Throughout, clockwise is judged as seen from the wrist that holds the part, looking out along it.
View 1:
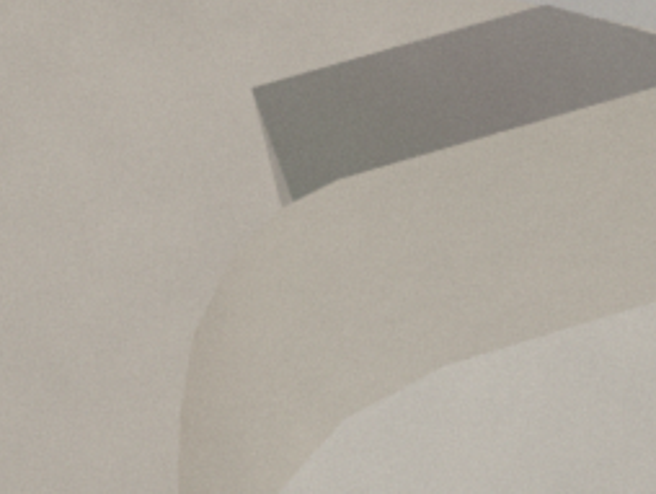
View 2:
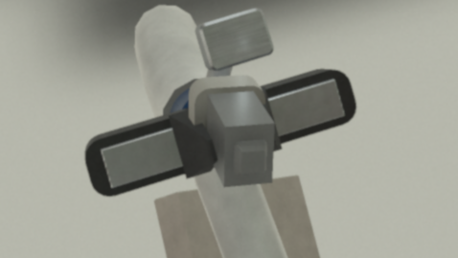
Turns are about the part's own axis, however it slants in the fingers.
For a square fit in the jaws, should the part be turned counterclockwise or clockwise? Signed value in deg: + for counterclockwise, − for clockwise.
-13.6
